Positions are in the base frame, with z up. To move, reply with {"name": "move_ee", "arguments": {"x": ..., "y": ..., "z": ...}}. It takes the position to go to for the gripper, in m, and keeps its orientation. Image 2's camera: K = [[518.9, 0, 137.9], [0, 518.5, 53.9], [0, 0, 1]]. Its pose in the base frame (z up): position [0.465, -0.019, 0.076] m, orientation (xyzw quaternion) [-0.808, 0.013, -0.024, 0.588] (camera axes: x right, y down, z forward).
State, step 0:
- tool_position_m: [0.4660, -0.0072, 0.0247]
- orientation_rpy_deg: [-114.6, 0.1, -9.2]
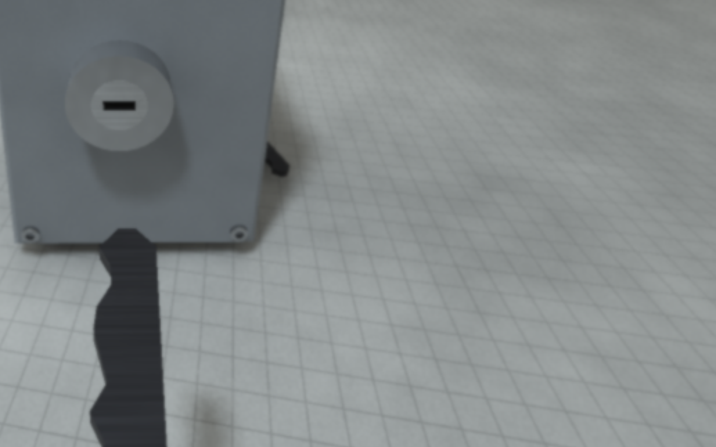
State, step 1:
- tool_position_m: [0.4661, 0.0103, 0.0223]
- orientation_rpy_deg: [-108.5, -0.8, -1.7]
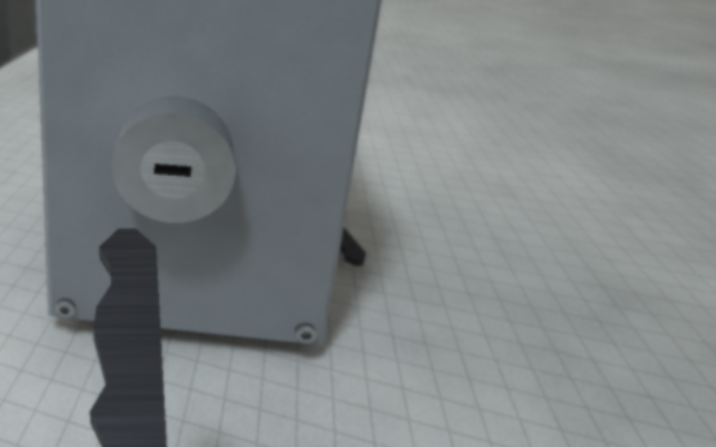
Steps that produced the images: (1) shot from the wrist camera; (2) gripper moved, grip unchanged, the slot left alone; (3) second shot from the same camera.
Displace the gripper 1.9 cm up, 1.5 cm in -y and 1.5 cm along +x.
{"name": "move_ee", "arguments": {"x": 0.4811, "y": -0.0047, "z": 0.0413}}
